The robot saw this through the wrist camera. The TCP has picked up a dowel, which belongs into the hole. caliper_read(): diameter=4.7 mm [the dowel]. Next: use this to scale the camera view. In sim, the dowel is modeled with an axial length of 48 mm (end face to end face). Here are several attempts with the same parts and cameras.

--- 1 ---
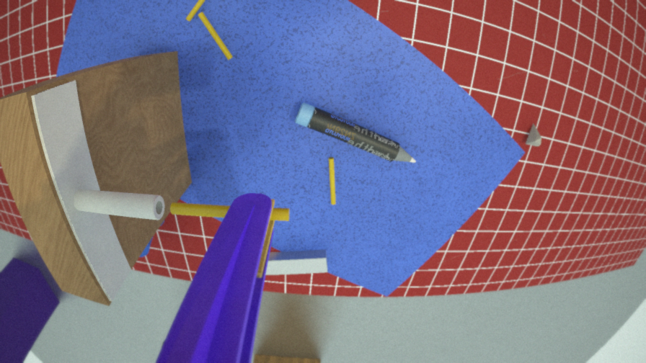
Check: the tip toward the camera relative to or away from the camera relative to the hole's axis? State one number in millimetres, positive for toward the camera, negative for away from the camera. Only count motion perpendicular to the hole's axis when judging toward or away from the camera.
+8
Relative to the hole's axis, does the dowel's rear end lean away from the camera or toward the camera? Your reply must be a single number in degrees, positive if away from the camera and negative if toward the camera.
-1.0
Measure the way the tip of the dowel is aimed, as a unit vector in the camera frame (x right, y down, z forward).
[-1.00, -0.03, -0.02]
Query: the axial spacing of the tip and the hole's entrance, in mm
11 mm

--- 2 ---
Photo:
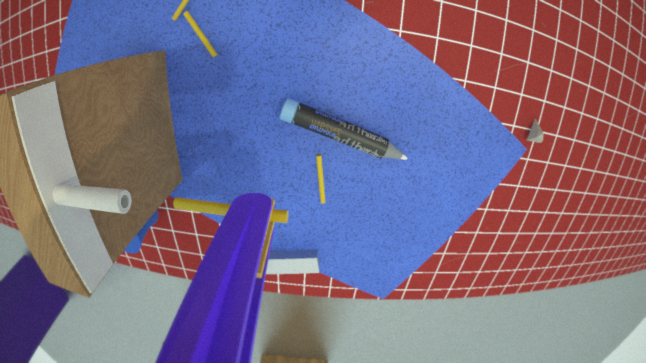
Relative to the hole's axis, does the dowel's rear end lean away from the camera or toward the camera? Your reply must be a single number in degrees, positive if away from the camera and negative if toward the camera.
-3.9
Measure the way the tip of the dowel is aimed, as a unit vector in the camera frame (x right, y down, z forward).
[-0.99, -0.09, 0.09]
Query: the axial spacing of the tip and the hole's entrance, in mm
28 mm

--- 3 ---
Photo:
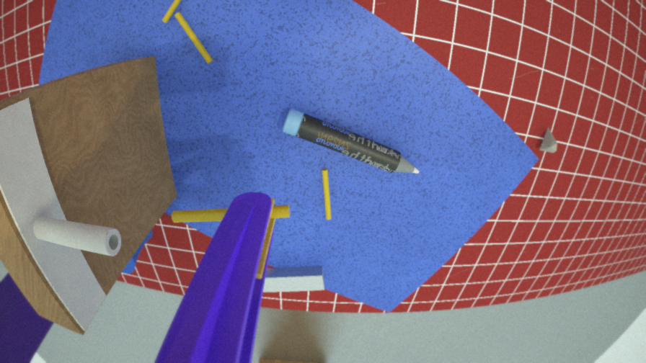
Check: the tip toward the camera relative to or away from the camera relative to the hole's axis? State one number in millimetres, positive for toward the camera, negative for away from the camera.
-14
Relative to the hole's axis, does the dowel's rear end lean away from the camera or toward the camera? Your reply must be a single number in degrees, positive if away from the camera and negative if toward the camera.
-2.0
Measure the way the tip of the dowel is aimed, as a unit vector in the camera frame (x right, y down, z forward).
[-1.00, 0.07, 0.00]
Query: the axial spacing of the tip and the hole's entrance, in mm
20 mm

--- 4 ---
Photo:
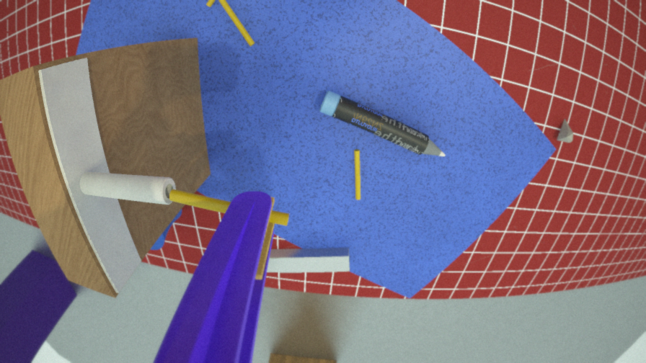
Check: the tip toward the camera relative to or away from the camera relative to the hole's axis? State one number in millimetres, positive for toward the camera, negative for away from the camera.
+1
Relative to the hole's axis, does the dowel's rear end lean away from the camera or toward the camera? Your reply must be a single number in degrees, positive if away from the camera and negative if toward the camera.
+6.4
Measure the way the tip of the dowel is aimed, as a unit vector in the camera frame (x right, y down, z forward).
[-0.98, -0.19, -0.06]
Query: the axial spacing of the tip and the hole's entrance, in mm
2 mm

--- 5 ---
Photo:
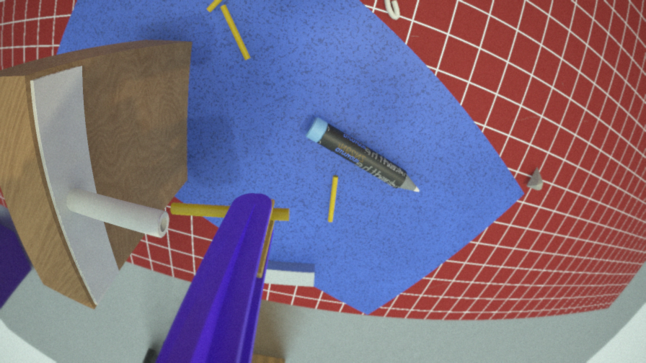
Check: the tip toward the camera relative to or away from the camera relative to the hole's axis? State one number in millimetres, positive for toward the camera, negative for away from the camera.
-1
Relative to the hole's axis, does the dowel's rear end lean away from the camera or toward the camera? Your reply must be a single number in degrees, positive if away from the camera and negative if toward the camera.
-6.1
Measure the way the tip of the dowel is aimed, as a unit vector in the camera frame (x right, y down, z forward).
[-1.00, -0.03, -0.01]
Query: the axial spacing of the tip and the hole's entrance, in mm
2 mm

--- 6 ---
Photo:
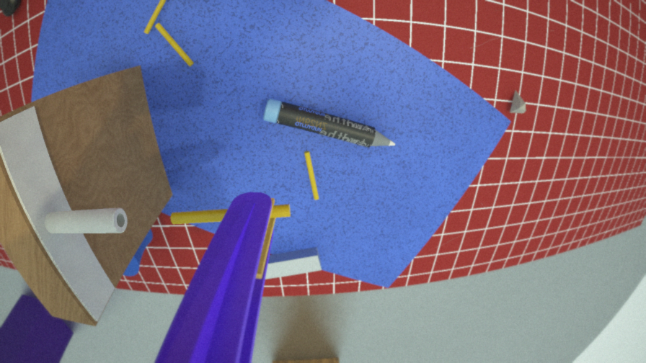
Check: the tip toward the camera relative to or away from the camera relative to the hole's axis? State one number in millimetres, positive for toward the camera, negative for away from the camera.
0
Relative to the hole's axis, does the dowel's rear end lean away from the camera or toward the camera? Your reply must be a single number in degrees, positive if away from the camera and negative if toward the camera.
-0.1
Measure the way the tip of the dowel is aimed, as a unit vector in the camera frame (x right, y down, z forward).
[-1.00, 0.09, -0.04]
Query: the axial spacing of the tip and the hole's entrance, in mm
28 mm

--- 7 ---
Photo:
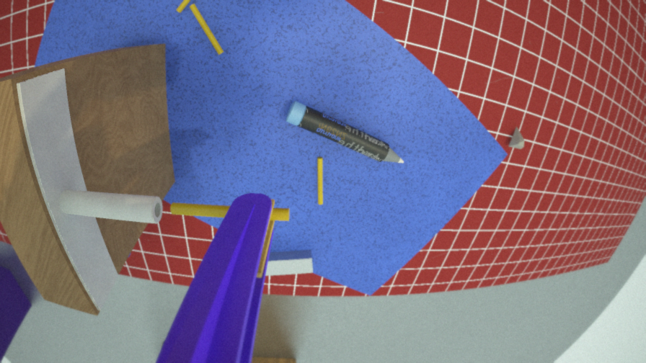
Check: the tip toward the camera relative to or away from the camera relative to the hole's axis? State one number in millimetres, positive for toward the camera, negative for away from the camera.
-1
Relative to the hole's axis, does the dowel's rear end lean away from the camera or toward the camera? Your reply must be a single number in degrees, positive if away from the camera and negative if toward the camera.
-7.3
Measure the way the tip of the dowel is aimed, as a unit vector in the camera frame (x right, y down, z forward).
[-1.00, -0.03, -0.01]
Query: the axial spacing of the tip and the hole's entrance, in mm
6 mm

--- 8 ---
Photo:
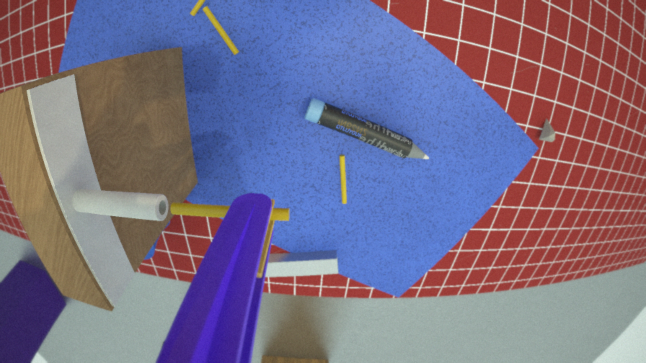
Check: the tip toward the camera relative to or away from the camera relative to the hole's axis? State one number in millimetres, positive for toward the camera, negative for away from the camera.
0
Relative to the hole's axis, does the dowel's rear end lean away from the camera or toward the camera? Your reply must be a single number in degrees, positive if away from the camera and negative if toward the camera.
0.0
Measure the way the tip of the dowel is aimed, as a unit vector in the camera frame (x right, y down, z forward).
[-1.00, -0.03, -0.01]
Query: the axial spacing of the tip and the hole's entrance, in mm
5 mm
